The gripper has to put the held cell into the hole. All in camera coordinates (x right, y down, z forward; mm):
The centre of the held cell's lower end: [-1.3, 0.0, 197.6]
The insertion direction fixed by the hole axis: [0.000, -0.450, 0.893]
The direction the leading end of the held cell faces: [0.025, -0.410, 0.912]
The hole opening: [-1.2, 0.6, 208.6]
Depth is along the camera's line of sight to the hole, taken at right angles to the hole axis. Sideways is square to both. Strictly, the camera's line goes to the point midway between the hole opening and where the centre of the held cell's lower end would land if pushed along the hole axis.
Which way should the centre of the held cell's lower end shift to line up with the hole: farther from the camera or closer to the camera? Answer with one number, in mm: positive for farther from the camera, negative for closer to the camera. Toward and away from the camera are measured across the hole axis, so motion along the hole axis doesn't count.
5
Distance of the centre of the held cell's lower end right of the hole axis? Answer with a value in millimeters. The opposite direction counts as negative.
0
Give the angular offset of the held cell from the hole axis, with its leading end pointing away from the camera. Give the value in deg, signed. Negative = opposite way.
3
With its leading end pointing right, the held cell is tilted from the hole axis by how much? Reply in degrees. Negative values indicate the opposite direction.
1
